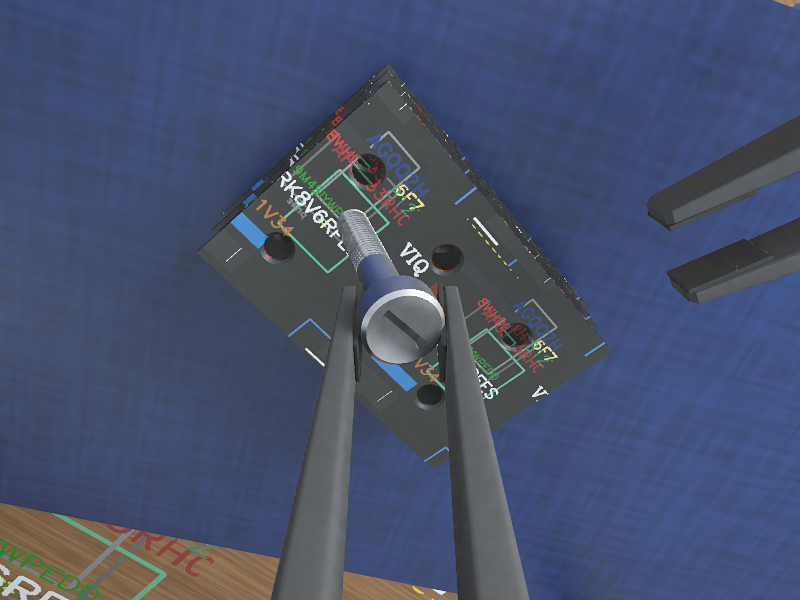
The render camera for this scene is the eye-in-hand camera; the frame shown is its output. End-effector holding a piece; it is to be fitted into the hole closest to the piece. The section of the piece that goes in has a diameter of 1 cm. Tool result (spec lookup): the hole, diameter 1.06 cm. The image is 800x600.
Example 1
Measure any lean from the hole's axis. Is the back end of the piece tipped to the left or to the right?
right
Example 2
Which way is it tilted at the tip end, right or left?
left
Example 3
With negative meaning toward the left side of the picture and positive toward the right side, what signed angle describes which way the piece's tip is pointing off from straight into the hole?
-13.1°
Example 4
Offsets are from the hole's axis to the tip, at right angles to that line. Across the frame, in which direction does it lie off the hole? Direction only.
left
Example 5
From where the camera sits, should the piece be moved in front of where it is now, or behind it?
in front
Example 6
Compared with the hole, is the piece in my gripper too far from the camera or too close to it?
It's too far from the camera.
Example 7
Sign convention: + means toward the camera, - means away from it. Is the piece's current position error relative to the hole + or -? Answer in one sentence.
The error is -.
